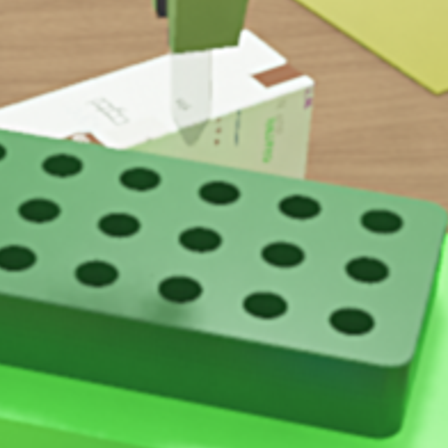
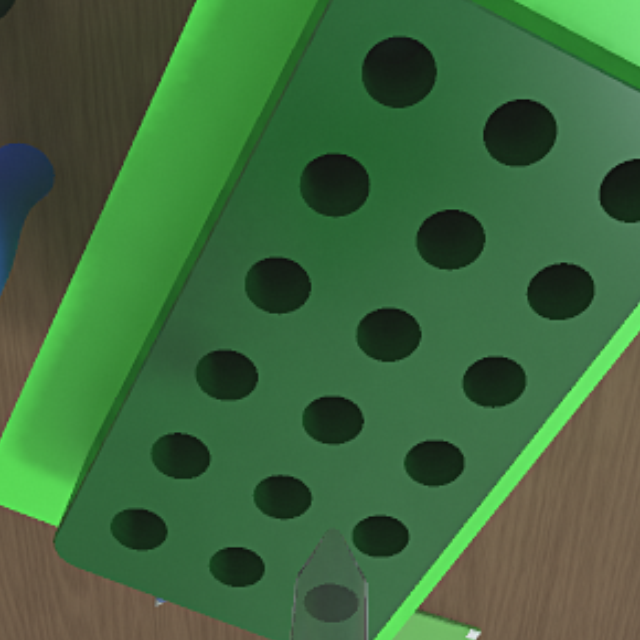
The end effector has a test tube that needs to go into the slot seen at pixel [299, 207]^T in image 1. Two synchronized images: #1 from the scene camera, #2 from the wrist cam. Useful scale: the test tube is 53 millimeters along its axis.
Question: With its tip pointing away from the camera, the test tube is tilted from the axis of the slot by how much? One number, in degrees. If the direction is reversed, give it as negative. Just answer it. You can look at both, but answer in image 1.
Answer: 1

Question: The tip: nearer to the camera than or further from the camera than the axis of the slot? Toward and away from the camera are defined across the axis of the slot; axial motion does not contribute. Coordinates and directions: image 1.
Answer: Nearer
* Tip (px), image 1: (190, 143)
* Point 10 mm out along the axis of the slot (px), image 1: (303, 177)
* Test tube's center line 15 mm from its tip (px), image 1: (191, 94)
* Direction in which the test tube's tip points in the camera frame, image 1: [0.05, 0.75, 0.66]
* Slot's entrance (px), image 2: (380, 536)
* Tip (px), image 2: (333, 535)
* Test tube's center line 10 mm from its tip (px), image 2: (330, 588)
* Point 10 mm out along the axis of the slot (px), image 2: (381, 578)
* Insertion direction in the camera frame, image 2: [0.03, -0.40, 0.92]
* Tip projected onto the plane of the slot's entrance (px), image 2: (337, 403)
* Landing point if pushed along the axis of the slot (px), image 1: (184, 239)
